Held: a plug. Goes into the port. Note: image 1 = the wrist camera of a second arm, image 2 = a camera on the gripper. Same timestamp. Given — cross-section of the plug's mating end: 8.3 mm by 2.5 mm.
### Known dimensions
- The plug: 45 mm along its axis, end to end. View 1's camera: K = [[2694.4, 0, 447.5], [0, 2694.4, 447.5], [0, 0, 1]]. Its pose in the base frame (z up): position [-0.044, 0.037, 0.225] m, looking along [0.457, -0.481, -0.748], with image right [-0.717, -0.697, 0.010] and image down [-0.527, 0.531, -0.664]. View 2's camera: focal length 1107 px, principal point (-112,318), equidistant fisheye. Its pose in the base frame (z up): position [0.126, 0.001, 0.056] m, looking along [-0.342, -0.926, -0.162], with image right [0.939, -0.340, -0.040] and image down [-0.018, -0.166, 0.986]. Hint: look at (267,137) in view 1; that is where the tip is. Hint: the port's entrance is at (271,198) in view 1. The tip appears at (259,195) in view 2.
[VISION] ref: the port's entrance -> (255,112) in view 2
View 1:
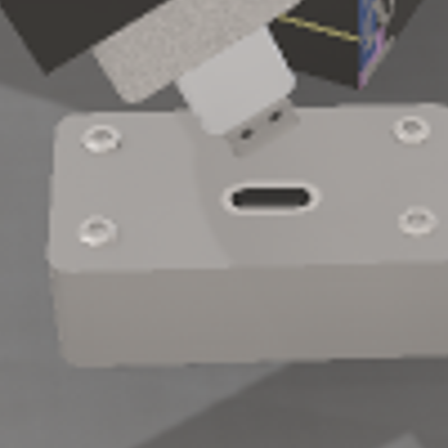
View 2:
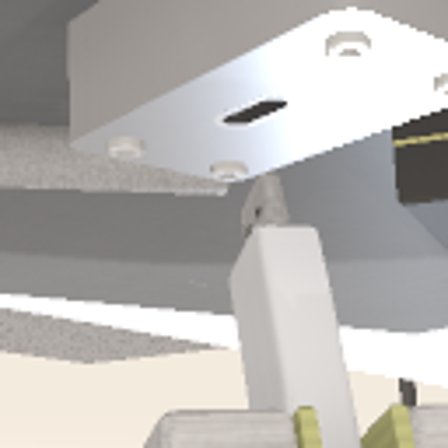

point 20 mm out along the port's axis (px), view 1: (263,62)
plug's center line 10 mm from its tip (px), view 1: (234,79)
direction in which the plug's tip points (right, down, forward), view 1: [0.31, 0.54, 0.78]
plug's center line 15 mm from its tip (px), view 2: (284,322)
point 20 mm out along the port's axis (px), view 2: (262,298)
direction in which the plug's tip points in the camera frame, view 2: [0.00, -0.88, 0.48]
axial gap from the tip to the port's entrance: 9 mm
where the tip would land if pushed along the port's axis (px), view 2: (255,111)
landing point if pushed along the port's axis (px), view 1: (270,198)
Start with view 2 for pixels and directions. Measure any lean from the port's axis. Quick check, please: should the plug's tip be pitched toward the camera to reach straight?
Yes
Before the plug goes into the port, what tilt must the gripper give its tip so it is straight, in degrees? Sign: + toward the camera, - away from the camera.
+17.7°
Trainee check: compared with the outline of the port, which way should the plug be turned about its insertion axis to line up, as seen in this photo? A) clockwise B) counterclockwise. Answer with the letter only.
A
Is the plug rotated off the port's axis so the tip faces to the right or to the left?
left
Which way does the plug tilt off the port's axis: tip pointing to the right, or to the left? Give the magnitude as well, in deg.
8.3° left
